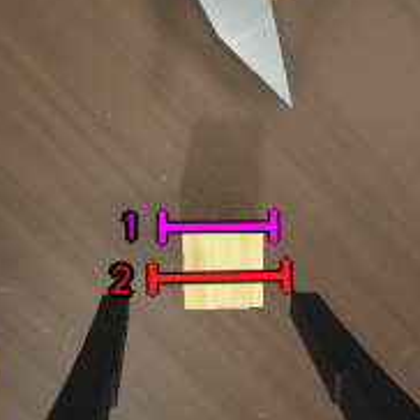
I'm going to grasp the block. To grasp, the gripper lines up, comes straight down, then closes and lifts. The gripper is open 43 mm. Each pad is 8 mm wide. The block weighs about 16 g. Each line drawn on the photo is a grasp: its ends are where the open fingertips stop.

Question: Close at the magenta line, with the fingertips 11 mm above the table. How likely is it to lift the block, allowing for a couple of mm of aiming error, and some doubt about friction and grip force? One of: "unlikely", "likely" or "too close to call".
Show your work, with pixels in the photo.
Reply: Open fingertips: (162, 227) and (273, 226)
Way in: clear.
The fingers overlap it by 25 mm from their tips.
Width at the pads: 25 mm
Once gripped, the pads press on it head-on.
Weight: about 16 g
Center of mass: (216, 244), 4 mm horizontally from the middle of where it's gripped
The pads can hold that.
Answer: likely
